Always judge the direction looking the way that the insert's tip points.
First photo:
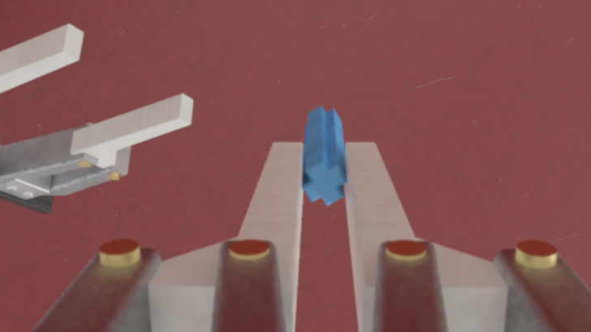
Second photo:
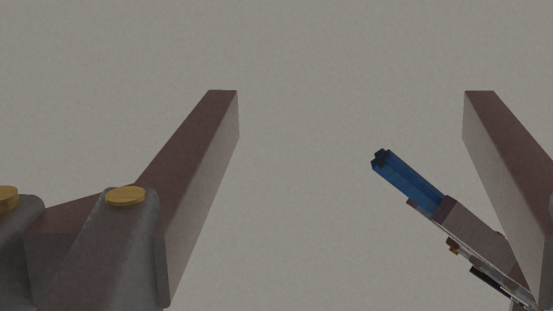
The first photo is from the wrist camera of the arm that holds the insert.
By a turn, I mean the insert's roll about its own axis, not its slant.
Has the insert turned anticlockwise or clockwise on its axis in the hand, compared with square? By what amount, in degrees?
anticlockwise, 31.3 degrees
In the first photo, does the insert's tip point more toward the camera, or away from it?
away
